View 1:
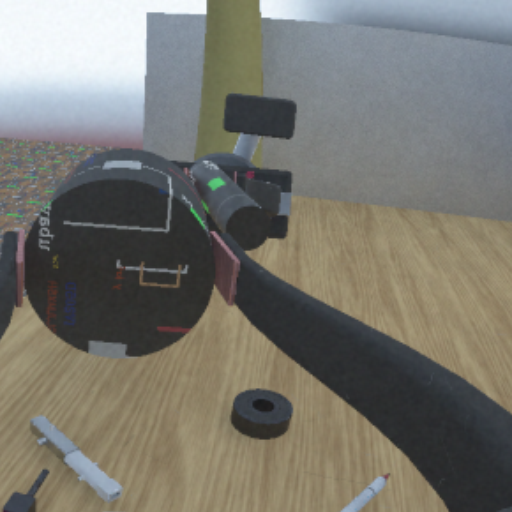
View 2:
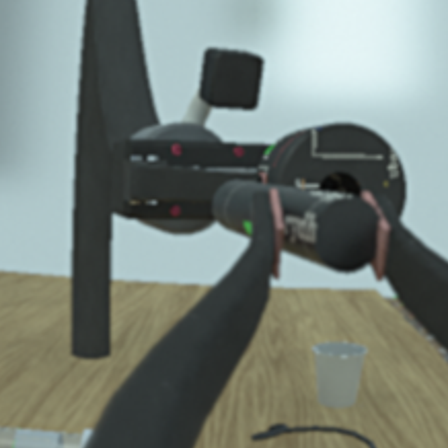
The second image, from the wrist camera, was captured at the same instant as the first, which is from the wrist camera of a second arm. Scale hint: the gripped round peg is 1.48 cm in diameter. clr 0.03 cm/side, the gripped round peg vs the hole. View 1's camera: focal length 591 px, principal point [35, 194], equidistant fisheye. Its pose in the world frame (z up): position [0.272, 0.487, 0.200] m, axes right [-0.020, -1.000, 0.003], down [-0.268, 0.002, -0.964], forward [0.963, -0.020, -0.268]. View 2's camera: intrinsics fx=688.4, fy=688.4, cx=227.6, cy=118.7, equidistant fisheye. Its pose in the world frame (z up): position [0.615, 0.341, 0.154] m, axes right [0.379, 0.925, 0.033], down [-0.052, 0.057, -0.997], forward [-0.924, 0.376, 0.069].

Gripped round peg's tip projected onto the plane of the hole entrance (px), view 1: [255, 247]
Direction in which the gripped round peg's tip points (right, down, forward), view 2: [-0.29, 0.04, 0.96]
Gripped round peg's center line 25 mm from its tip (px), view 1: [229, 206]

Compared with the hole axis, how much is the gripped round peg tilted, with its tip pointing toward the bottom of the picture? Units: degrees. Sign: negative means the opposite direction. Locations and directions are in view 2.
-1.3

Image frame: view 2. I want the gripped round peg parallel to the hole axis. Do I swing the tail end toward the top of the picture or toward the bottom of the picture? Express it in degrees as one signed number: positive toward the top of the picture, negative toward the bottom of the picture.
1.3

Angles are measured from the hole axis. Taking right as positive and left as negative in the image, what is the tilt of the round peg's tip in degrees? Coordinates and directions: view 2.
-7.6°
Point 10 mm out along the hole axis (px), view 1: [134, 219]
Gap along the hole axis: 16.6 mm

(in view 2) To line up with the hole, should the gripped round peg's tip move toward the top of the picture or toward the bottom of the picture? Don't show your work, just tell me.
Up

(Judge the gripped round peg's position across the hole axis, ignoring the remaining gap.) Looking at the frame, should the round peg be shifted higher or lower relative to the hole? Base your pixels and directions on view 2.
Higher
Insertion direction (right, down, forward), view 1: [-0.21, 0.26, -0.94]
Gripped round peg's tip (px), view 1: [248, 228]
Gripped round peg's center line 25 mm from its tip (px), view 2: [267, 214]
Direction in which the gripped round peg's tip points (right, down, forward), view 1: [-0.08, 0.25, -0.97]
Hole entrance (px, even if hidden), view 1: [132, 230]
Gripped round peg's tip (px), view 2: [237, 206]
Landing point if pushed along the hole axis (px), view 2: [228, 202]
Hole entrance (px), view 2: [339, 195]

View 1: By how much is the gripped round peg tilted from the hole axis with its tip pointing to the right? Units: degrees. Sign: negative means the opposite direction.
7.7

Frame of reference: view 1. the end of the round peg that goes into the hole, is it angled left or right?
right

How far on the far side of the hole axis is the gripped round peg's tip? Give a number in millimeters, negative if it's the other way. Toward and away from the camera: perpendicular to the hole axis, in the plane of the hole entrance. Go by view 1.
10.5

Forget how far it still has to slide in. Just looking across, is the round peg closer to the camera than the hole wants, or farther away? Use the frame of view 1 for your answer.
farther away
